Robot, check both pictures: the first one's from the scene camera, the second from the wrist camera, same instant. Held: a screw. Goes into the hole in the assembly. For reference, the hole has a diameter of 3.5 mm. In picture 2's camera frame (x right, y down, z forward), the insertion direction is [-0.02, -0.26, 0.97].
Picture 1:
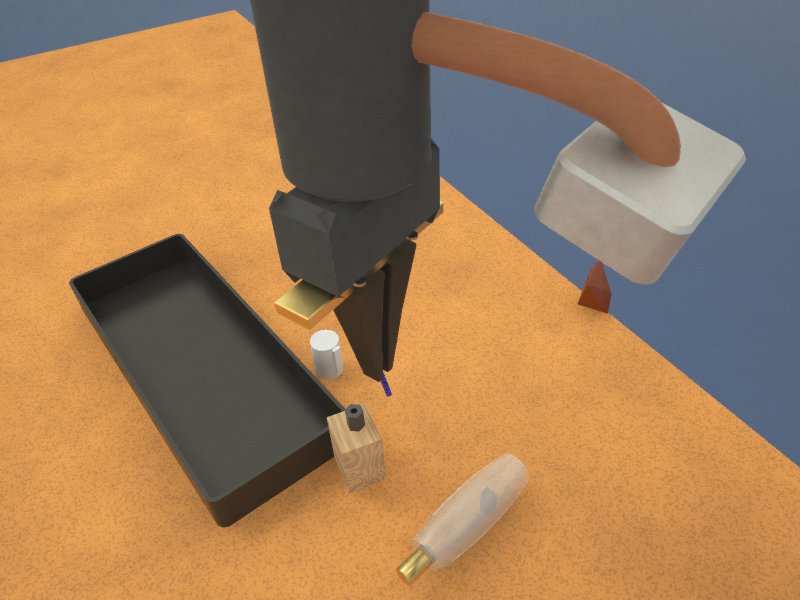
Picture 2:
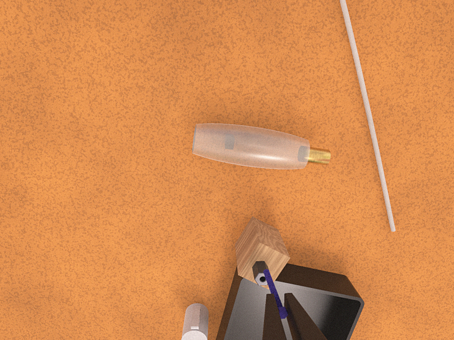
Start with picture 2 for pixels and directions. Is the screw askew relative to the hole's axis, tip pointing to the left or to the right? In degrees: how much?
Left, 5°
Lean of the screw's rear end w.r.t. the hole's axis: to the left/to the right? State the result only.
Right
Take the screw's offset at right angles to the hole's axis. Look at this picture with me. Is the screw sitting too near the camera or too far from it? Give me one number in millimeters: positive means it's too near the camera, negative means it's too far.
+23.9 mm
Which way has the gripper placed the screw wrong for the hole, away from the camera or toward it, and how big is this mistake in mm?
Toward the camera, 23.9 mm.
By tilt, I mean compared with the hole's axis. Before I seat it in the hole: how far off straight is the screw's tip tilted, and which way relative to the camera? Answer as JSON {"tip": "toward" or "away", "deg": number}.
{"tip": "toward", "deg": 10}
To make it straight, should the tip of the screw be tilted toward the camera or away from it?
The tip should be tilted 10° away from the camera.
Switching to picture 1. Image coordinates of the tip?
(389, 394)
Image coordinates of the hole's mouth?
(353, 410)
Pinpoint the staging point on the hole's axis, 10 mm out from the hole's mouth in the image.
(352, 398)
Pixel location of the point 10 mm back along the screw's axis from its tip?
(384, 381)
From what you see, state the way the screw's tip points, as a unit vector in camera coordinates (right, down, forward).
[0.24, 0.71, 0.66]
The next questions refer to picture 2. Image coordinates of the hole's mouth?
(262, 279)
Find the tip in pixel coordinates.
(266, 271)
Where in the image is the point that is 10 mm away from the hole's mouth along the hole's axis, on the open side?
(265, 290)
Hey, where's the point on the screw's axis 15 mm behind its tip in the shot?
(275, 295)
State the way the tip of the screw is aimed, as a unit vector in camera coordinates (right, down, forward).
[-0.14, -0.40, 0.91]
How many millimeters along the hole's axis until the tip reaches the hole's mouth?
27.6 mm
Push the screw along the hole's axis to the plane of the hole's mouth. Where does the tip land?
(258, 243)
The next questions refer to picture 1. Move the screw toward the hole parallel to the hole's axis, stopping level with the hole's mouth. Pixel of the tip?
(392, 428)
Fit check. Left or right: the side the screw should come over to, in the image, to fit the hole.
Left
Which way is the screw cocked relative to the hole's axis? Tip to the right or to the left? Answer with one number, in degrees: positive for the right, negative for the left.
11
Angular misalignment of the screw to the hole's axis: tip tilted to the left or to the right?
Right
